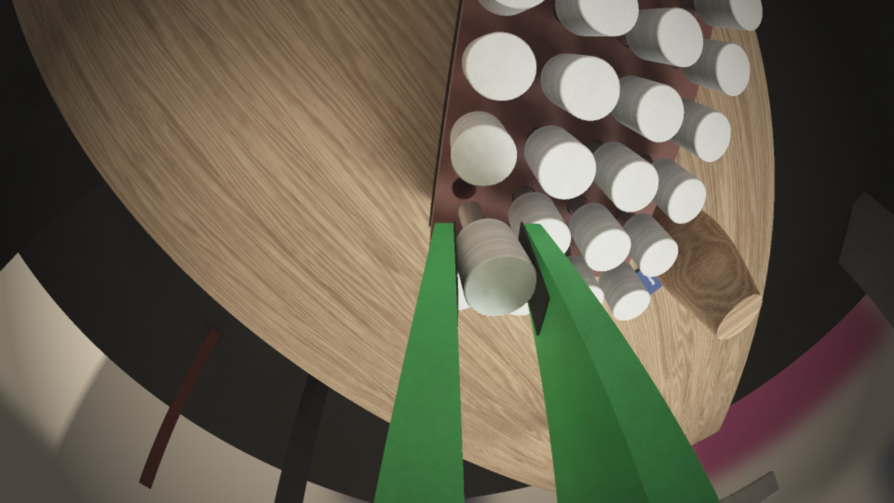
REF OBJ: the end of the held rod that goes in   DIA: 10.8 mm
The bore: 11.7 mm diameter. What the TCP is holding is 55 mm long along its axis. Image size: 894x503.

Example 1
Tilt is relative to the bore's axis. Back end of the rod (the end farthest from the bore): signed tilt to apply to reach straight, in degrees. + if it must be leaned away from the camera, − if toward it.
4.3°

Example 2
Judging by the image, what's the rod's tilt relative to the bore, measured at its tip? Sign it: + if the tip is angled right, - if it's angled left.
-6.6°

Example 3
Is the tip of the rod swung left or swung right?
It's swung left.

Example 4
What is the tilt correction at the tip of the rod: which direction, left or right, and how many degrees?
Right, 6.6°

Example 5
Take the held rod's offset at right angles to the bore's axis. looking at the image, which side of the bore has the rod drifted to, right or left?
right

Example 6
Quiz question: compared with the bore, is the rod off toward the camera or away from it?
Away from it

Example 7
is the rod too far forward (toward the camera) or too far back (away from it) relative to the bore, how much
too far back, 2 mm
